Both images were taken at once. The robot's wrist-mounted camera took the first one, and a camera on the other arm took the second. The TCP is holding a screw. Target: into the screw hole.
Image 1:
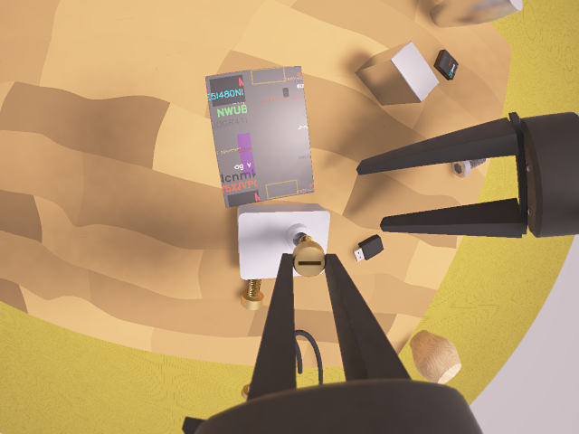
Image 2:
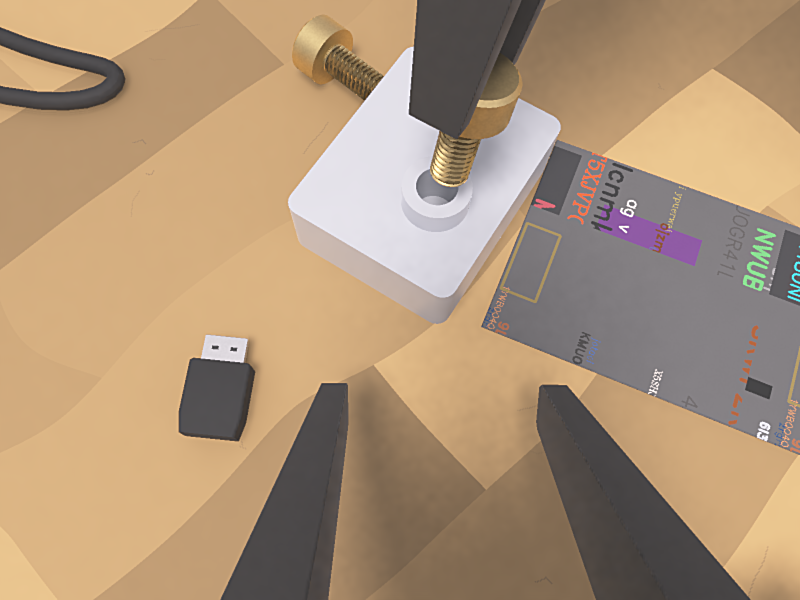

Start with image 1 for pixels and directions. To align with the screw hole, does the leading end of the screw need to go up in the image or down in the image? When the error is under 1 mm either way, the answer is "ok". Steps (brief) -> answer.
Tip at (306, 241), screw hole at (300, 239)
Gap along the axis ≈ 12.6 mm
Pushed straight in, it lands at (302, 235)
Its miss has a component of 3.9 px up in the image
Scale that way ≈ 1.09 px/mm
Offset = 3.9 / 1.09 = 3.6 mm
Answer: Down
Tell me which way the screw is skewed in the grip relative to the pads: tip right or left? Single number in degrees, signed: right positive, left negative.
0
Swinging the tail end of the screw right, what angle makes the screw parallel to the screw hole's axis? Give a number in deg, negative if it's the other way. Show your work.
Tip at (306, 241)
30 mm back along its center line: (308, 258)
If it were straight, that would be at (318, 258)
The difference has a component of 9.3 px left
At about 1.38 px/mm, that's 9.3 / 1.38 = 6.7 mm
Its tail end leans asin(6.7 / 30) = 13° that way, so its tip points right
Answer: 13
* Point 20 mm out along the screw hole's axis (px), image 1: (307, 249)
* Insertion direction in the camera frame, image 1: [-0.23, -0.35, 0.91]
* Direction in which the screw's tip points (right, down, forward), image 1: [-0.01, -0.34, 0.94]
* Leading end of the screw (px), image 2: (448, 172)
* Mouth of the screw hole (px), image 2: (437, 186)
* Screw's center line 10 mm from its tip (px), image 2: (456, 148)
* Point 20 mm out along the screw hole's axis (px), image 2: (442, 150)
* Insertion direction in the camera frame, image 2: [-0.02, 0.34, 0.94]
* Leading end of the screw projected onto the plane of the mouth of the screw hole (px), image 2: (445, 194)
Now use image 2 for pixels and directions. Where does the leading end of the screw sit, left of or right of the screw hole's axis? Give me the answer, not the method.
Right
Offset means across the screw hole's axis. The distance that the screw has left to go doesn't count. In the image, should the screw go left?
Yes
